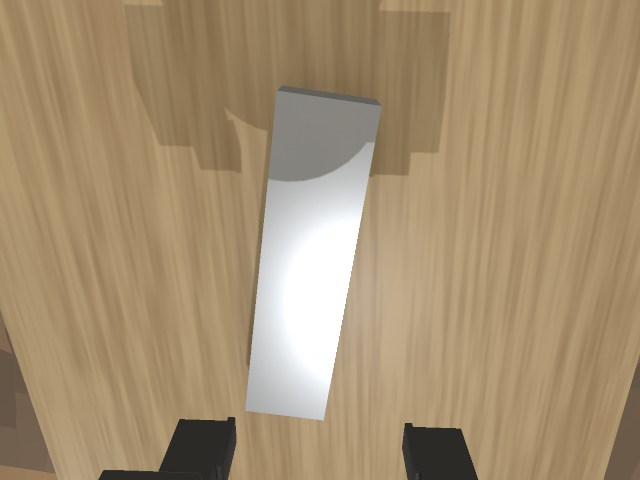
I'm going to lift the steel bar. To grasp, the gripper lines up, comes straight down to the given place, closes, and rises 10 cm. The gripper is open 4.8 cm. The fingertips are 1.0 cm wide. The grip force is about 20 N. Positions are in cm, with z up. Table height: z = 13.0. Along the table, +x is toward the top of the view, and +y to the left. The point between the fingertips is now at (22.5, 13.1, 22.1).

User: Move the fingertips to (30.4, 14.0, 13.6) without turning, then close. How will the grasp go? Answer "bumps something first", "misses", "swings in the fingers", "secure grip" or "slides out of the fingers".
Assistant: bumps something first

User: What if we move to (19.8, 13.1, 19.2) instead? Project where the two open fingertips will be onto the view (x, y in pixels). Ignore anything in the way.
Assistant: (256, 425) and (386, 429)

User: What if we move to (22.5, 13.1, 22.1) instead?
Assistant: (237, 428) and (404, 434)
